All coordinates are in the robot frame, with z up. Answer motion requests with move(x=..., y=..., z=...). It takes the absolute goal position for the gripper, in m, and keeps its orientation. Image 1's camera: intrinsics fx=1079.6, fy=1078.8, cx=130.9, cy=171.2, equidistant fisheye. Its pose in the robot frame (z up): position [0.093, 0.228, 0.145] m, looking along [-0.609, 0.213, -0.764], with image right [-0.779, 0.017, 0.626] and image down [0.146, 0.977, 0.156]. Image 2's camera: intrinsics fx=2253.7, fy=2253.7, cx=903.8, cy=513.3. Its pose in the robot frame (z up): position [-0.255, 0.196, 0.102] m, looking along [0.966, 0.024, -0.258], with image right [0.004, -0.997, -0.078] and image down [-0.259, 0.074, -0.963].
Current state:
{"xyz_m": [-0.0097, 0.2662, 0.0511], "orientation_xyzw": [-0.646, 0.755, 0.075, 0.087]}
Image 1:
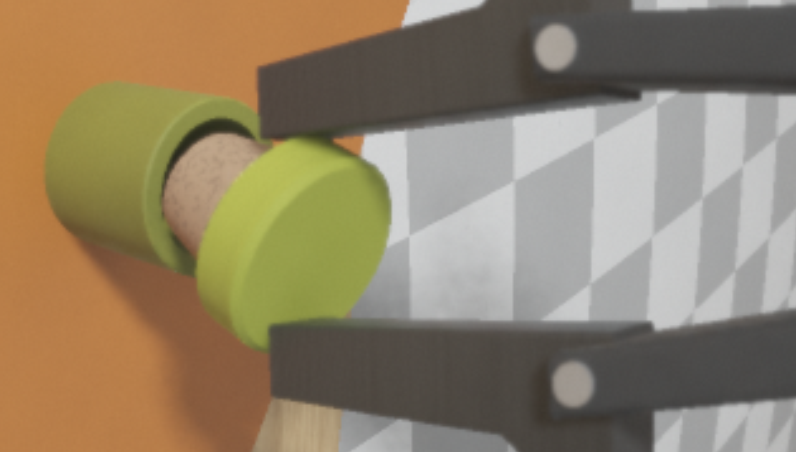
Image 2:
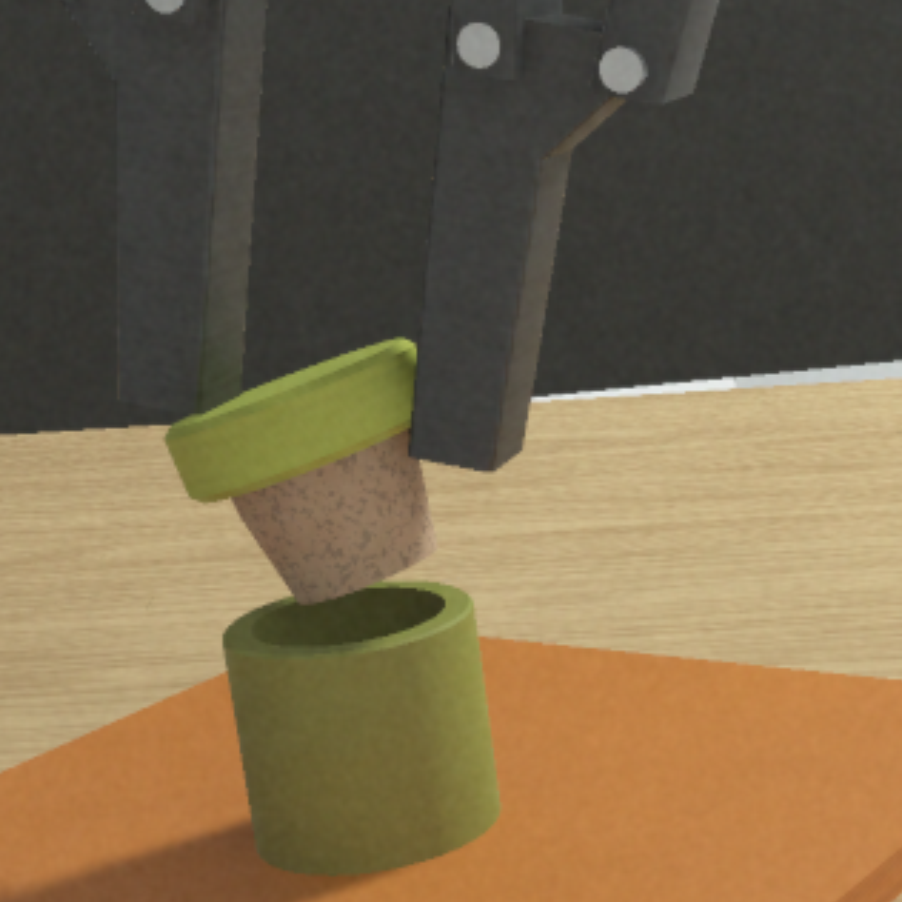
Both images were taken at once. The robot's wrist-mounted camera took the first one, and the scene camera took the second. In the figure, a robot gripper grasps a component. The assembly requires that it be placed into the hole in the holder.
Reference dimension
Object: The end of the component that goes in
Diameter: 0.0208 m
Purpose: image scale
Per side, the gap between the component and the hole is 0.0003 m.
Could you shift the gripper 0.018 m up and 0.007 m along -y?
move(x=-0.0097, y=0.2592, z=0.0691)
